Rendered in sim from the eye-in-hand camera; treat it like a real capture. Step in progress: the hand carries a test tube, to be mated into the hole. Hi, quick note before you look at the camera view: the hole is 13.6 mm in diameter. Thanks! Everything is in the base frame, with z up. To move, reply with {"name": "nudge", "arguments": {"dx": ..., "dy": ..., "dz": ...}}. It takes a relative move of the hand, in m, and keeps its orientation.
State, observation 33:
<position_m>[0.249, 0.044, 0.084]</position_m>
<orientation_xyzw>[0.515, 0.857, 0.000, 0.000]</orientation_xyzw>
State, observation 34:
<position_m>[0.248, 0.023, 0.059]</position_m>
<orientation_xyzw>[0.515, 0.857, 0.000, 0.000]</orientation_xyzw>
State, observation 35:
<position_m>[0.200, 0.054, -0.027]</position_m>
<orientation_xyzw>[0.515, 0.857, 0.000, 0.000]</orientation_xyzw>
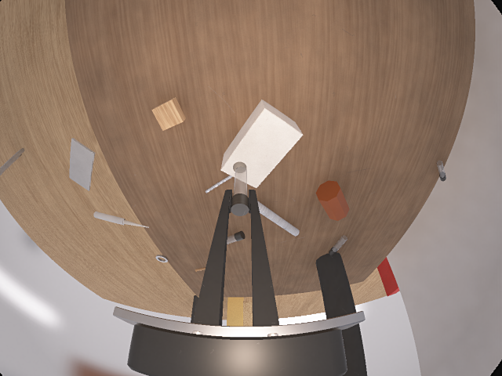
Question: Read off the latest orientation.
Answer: [0.515, 0.857, 0.000, 0.000]
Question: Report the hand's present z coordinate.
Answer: -0.027 m
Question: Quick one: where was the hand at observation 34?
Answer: [0.248, 0.023, 0.059]
